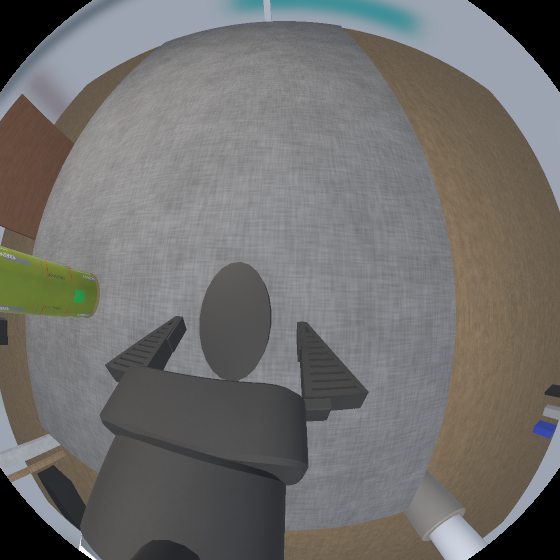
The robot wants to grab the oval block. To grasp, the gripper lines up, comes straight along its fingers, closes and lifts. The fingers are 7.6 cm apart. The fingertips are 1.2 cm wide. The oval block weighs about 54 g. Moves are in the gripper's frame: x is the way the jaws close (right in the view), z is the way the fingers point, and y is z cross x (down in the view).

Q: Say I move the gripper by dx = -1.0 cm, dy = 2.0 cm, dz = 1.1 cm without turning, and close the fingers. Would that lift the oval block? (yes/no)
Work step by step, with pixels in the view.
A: Open fingertips: (185, 334) and (281, 340)
Their height above the table: 1.3 cm
Way in: clear.
The fingers overlap it by 0.7 cm from their tips.
Width at the pads: 5.2 cm
Once gripped, the pads press on it about 15° from head-on.
Weight: about 54 g
Center of mass: (235, 322)
The pads can hold that.
Answer: yes

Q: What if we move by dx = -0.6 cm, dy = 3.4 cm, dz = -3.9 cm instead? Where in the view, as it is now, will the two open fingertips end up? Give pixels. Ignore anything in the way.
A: (171, 396) and (285, 409)

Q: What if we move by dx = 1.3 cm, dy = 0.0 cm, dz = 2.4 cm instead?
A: (211, 305) and (312, 308)
